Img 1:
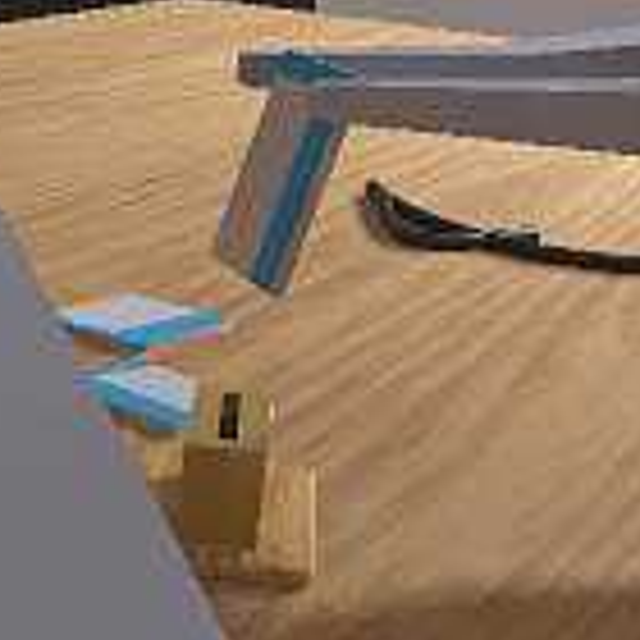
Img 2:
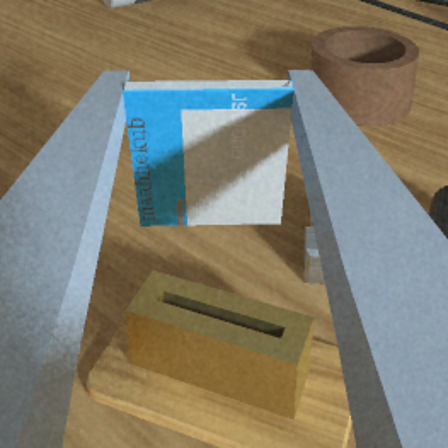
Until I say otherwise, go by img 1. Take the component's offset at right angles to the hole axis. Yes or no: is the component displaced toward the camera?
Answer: Yes

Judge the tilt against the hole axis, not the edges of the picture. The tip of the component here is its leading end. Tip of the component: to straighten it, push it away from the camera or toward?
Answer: Away

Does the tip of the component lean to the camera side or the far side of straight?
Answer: It leans to the camera side, by 6°.

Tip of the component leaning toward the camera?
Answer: Yes

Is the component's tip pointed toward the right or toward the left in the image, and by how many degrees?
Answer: Toward the left, 15°

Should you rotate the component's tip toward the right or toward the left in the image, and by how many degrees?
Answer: Toward the right, 15°
